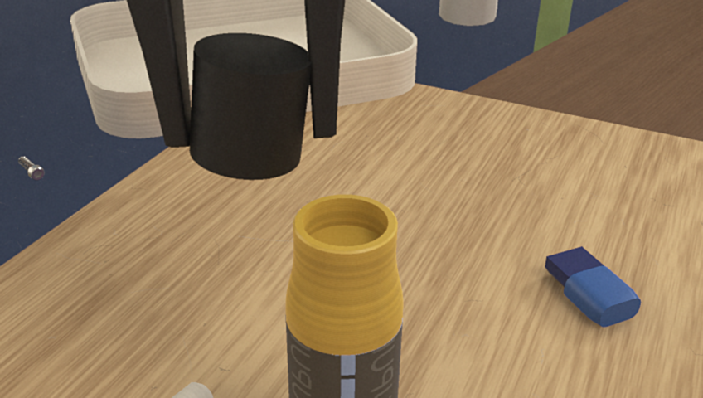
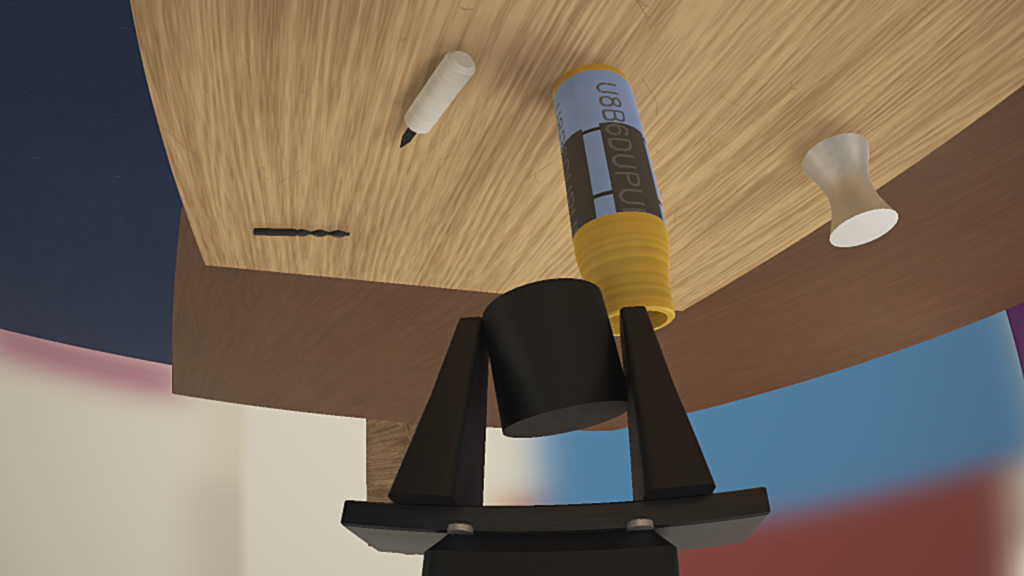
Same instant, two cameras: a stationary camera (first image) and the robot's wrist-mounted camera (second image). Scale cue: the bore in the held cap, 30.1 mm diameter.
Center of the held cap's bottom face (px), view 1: (245,153)
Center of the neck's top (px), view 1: (345,221)
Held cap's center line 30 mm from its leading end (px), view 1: (253,58)
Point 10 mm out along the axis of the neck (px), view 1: (345,189)
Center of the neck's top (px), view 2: (633,323)
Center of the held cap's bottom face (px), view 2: (542,307)
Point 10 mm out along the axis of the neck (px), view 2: (637,352)
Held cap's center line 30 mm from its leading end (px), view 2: (566,414)
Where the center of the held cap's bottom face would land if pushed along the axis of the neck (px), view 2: (541,296)
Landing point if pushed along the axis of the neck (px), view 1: (246,163)

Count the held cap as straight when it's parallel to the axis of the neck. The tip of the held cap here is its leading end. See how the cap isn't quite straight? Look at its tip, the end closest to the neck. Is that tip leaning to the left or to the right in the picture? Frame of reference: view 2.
Left

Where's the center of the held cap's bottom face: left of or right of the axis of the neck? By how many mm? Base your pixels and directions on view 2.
Left, 26.5 mm

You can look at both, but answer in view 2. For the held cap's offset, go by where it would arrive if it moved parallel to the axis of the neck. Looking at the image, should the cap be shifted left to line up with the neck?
No

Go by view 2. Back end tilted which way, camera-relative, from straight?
Toward the camera.

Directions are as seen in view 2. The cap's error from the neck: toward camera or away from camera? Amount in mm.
Toward camera, 33.4 mm.

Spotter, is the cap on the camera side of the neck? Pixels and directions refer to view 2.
Yes
